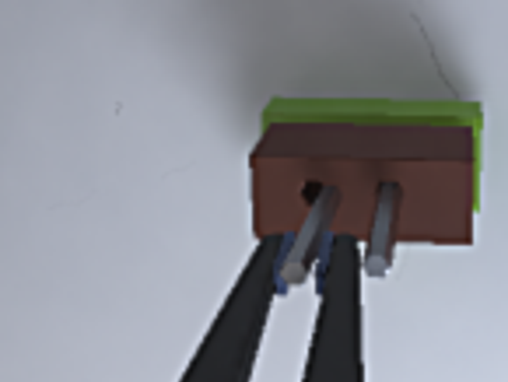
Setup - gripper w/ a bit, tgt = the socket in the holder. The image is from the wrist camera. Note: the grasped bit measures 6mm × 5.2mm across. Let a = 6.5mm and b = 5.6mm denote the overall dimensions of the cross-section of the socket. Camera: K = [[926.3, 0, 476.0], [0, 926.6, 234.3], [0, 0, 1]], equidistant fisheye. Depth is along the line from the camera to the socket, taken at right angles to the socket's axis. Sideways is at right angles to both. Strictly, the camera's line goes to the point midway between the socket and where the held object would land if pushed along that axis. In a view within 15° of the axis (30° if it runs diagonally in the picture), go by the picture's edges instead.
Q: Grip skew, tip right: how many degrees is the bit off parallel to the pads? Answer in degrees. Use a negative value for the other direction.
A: 0

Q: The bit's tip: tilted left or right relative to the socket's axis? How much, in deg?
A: Right, 2°

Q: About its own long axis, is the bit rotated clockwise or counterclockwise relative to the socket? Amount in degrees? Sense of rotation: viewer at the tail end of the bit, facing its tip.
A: Hard to tell from this view: probably between 22° clockwise and 12° counterclockwise. I'd look again from closer, or from another side.

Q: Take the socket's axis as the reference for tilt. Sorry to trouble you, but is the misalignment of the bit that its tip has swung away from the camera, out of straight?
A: Yes

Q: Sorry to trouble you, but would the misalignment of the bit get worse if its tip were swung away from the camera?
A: Yes
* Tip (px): (331,195)
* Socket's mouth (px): (313,192)
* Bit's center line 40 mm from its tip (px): (301,259)
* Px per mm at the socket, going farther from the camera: 4.0
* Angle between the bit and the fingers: 12°
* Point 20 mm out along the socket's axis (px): (300,225)
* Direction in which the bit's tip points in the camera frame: [0.00, -0.35, 0.94]
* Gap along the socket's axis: 0.3 mm
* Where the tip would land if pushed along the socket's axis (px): (331,195)
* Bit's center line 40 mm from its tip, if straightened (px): (306,267)
